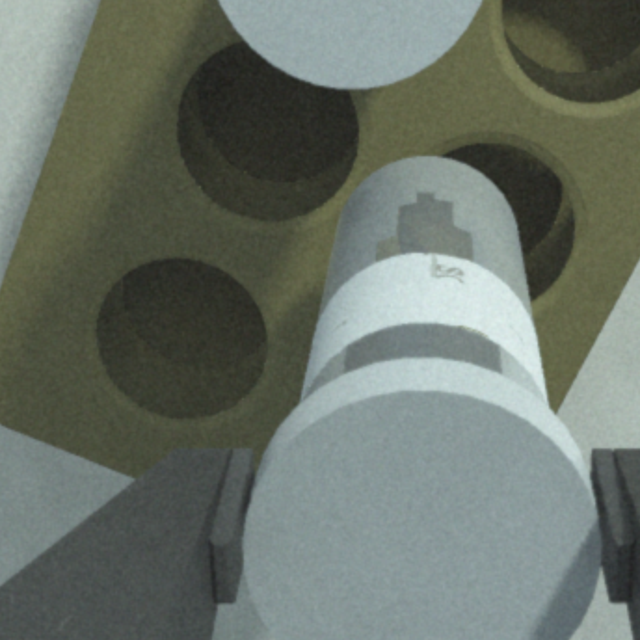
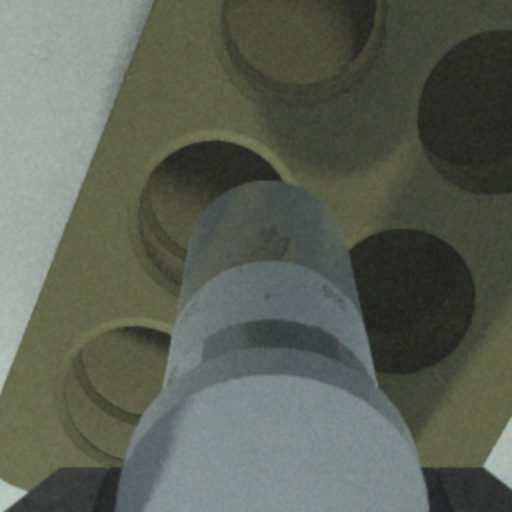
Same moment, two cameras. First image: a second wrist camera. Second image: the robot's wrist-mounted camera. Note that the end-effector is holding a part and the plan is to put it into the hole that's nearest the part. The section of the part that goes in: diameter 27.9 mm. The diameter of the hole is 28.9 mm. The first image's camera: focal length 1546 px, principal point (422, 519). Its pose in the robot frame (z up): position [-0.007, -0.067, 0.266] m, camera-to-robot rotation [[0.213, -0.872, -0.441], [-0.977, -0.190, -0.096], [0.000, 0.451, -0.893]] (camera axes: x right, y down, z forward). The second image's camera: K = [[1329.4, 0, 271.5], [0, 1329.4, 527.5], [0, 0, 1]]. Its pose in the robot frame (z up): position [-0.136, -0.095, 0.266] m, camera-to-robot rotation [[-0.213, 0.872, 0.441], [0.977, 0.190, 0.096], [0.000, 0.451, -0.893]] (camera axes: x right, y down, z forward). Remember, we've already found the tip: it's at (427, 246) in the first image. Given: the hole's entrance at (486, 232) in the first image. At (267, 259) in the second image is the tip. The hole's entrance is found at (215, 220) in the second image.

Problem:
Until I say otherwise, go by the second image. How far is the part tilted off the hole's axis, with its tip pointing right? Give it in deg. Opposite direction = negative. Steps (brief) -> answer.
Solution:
Tip at (267, 259)
50 mm back along its center line: (269, 357)
If it were straight, that would be at (266, 355)
The difference has a component of 2.6 px right
At about 7.08 px/mm, that's 2.6 / 7.08 = 0.4 mm
Its back end leans asin(0.4 / 50) = 0° that way
Answer: 0

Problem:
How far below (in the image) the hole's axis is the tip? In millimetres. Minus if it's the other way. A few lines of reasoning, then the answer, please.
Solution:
Tip at (267, 259), hole at (215, 220)
Gap along the axis ≈ 16.5 mm
Pushed straight in, it lands at (268, 235)
Its miss has a component of 14.7 px down in the image
Scale that way ≈ 5.36 px/mm
Offset = 14.7 / 5.36 = 2.7 mm
Answer: +2.7

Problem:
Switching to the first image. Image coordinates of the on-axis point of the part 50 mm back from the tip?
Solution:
(425, 362)

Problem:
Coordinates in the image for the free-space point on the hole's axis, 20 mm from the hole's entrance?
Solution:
(491, 270)

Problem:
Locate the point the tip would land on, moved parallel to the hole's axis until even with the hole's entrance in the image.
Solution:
(426, 216)

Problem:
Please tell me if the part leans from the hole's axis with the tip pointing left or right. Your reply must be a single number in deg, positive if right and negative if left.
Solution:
0

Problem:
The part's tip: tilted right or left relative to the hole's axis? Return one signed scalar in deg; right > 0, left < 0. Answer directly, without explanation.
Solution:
0
